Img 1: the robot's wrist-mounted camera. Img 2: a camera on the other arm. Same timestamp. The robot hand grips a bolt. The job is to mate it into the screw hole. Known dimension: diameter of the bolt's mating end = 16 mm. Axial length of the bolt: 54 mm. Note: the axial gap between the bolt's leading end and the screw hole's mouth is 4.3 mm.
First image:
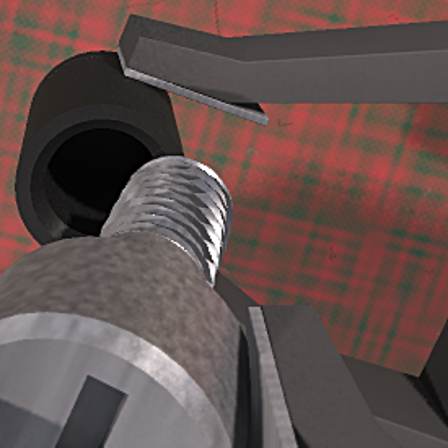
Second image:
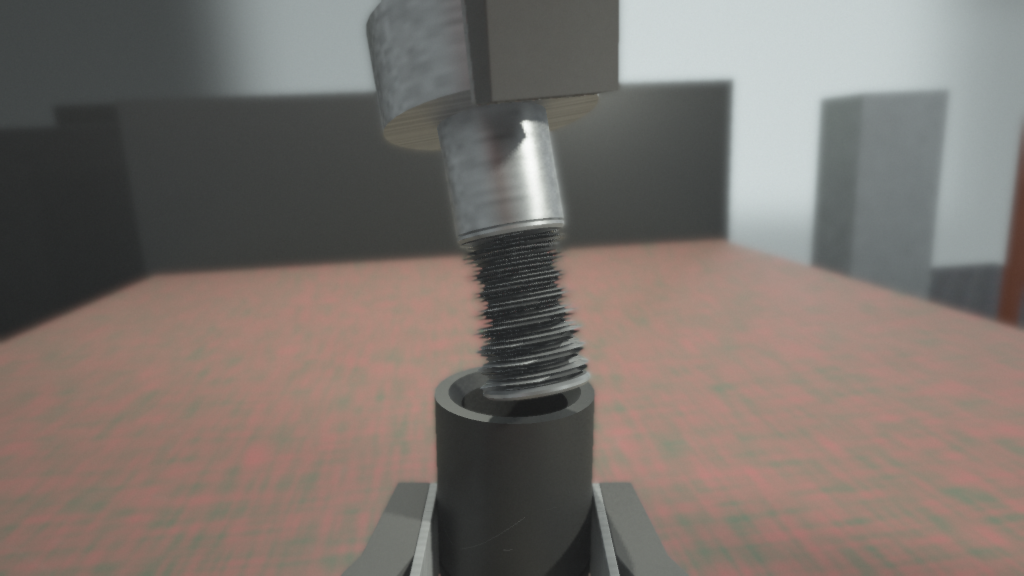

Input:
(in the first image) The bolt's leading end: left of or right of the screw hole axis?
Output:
Right
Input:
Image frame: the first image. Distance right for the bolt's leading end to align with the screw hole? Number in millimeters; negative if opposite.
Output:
-10.6
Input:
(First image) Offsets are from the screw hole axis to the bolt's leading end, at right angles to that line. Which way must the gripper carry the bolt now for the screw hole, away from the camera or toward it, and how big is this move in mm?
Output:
Toward the camera, 2.0 mm.
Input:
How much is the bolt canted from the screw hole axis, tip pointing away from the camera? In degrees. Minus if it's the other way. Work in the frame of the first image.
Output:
-3
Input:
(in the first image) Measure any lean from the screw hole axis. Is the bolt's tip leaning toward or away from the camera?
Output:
It's leaning toward the camera.
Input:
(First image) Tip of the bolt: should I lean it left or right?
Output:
Left.
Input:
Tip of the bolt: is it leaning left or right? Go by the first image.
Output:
Right.
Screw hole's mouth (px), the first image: (102,188)
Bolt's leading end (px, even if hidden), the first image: (179,204)
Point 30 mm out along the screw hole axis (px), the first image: (104,285)
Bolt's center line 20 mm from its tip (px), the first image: (148,278)
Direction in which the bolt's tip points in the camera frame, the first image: [0.25, -0.25, 0.94]
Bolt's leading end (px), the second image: (537,388)
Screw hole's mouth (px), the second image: (514,389)
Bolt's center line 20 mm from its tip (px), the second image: (513,248)
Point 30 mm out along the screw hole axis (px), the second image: (514,198)
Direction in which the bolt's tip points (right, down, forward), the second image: [0.17, 0.99, 0.00]
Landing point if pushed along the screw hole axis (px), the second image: (537,416)
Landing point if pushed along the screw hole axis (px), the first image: (176,192)
